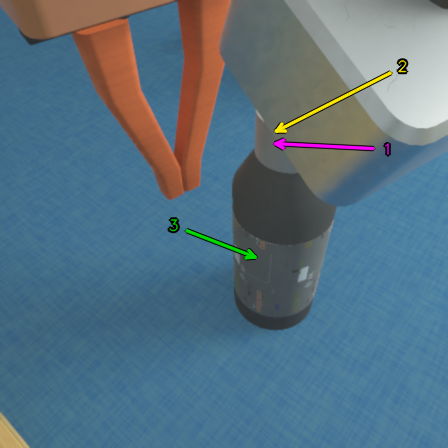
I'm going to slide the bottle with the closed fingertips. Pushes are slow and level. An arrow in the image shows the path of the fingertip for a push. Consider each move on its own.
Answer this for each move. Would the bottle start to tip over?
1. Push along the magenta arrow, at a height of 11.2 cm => Yes
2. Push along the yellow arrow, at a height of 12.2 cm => Yes
